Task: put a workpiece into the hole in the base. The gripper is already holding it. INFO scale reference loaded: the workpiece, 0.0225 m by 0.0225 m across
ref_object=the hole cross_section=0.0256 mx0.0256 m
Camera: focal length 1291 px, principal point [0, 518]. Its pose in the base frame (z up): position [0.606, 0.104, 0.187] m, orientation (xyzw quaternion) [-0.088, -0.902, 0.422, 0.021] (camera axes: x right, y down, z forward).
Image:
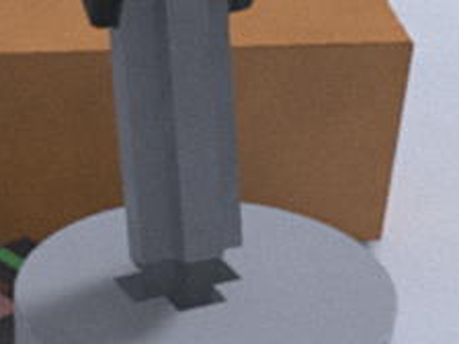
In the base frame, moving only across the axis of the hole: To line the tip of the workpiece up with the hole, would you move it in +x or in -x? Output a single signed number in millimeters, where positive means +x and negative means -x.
1.4
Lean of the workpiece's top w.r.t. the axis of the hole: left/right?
Left
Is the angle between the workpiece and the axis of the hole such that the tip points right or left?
Right
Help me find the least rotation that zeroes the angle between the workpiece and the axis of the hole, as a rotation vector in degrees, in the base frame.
[-20, -2, 0]
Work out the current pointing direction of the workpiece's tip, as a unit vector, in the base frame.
[-0.03, 0.34, -0.94]
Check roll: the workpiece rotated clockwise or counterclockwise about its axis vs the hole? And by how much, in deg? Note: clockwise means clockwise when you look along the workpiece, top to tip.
5° clockwise
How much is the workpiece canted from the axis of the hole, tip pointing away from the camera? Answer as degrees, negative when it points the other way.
-18
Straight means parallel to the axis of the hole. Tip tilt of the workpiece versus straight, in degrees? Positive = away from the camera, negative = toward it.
-18°
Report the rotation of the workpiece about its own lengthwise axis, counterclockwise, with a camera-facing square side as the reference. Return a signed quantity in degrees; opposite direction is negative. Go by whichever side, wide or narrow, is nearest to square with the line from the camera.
20
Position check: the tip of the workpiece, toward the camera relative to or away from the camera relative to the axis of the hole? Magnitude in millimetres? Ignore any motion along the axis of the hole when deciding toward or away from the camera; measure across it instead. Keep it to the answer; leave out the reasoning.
0.1 mm toward
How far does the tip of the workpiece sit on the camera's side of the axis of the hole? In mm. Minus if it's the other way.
0.1
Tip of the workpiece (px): [185, 252]
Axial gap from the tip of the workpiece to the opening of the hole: 6.4 mm
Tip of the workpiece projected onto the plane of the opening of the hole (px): [184, 279]
